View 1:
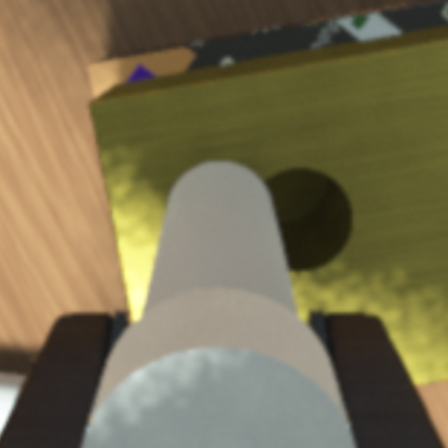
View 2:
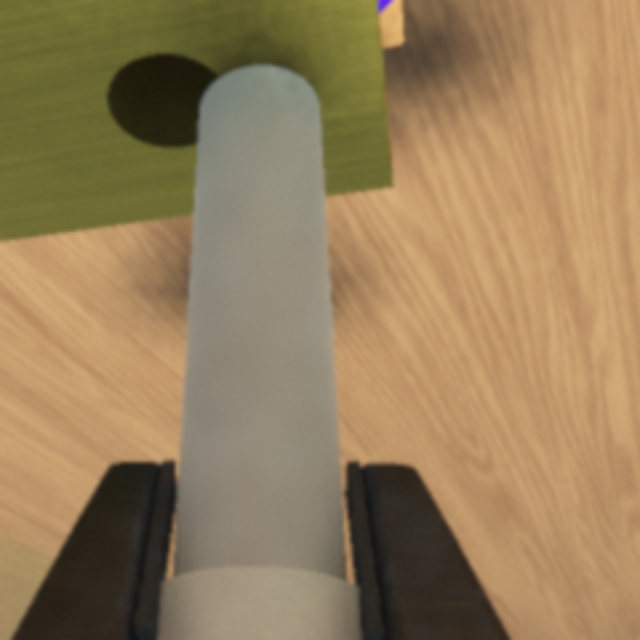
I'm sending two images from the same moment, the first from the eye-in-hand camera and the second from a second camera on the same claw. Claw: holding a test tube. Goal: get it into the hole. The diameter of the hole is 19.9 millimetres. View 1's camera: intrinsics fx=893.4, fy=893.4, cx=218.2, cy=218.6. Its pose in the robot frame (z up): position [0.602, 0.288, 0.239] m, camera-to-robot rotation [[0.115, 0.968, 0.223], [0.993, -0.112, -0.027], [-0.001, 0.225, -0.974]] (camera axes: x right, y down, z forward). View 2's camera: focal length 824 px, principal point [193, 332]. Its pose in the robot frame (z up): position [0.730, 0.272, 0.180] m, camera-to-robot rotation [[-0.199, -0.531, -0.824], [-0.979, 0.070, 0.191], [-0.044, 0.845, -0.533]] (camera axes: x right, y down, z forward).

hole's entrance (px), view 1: [299, 220]
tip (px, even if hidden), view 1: [219, 211]
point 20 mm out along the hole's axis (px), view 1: [310, 248]
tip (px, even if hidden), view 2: [259, 110]
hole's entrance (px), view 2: [168, 103]
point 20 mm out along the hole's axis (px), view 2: [160, 197]
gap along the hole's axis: 0 mm
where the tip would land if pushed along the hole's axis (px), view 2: [259, 108]
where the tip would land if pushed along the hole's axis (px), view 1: [219, 211]
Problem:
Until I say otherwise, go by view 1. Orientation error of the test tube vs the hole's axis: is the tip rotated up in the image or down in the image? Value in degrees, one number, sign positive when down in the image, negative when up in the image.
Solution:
-1
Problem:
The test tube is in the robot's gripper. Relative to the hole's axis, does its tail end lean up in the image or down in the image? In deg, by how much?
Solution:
down, 1 degree
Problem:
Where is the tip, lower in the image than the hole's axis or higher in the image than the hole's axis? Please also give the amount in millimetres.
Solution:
higher, 2 mm
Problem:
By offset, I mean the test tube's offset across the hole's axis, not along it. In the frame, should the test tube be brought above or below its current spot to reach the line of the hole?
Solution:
Below
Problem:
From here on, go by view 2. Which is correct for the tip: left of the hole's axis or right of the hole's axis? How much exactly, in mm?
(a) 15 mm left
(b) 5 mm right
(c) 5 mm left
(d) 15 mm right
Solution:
d
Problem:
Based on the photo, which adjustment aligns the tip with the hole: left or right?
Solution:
left
